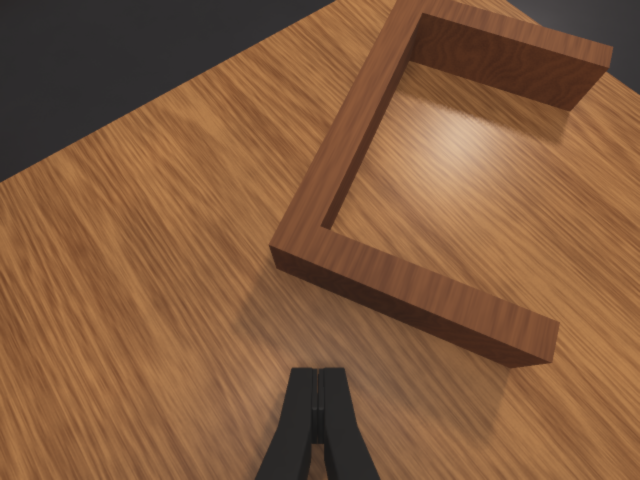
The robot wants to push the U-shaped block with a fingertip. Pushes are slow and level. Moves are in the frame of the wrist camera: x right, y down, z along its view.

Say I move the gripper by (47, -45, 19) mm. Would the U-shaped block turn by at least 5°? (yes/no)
yes
